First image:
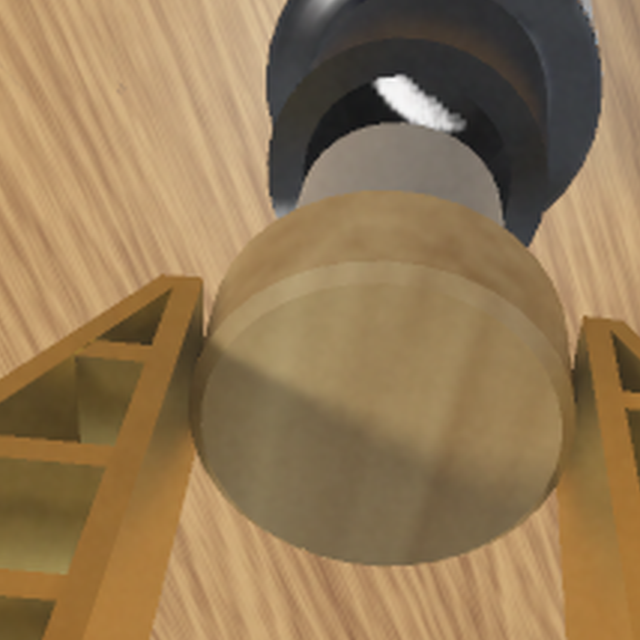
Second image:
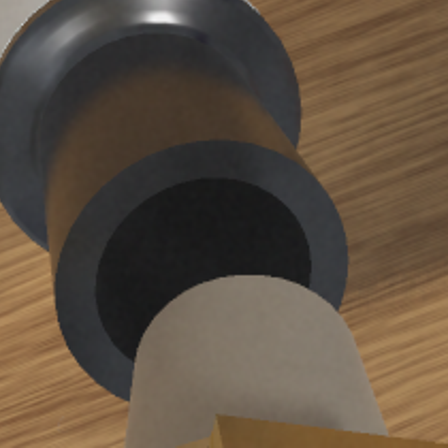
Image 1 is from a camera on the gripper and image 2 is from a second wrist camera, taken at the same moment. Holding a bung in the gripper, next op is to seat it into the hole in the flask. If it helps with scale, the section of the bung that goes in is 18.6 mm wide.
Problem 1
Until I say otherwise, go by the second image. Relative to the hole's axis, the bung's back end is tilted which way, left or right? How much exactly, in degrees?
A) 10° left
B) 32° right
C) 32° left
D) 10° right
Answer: A
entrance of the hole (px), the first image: [407, 179]
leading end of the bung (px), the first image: [400, 214]
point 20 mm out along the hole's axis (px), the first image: [384, 254]
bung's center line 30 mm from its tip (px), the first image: [381, 433]
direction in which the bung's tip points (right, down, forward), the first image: [0.01, -0.58, 0.81]
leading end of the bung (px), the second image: [247, 374]
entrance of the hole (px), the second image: [205, 280]
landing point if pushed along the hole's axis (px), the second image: [212, 285]
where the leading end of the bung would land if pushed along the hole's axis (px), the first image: [412, 173]
